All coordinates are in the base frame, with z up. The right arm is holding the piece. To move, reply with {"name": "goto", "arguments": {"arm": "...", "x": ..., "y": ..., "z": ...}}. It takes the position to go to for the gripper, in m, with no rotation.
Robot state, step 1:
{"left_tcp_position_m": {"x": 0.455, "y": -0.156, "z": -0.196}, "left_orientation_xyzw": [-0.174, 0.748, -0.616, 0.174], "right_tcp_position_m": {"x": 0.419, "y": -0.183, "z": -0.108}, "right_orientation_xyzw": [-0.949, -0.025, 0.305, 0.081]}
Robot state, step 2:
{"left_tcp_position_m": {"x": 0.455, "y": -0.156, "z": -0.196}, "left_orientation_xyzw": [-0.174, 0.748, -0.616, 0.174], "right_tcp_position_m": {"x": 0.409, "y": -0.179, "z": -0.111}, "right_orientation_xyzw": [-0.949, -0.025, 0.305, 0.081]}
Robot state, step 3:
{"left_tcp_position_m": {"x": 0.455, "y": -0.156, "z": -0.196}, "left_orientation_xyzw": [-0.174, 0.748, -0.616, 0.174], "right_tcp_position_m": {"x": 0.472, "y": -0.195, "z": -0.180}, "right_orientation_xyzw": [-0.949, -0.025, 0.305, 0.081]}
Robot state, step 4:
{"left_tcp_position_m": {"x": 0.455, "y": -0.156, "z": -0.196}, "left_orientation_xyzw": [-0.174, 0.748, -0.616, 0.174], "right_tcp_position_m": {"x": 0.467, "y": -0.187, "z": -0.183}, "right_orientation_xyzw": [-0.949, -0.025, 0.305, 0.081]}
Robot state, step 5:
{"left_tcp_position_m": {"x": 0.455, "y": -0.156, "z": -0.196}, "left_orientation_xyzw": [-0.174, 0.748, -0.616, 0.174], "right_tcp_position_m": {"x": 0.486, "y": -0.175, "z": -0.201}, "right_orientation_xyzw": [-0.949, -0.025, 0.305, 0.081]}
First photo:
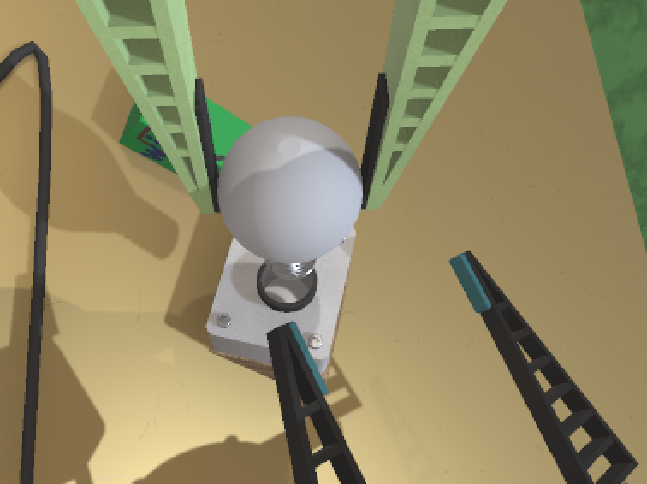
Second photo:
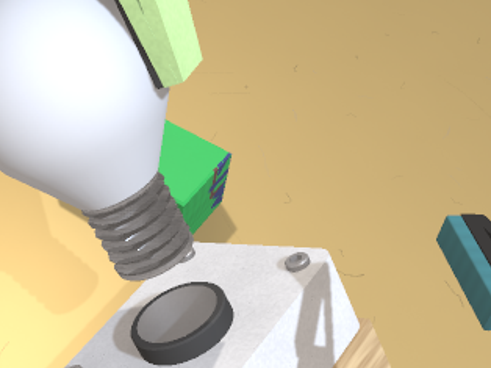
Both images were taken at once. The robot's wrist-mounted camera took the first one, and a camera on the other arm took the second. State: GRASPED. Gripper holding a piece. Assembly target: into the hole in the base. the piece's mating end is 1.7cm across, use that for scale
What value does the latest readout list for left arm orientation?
[-0.174, 0.748, -0.616, 0.174]
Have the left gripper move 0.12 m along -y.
{"name": "goto", "arguments": {"arm": "left", "x": 0.455, "y": -0.276, "z": -0.196}}
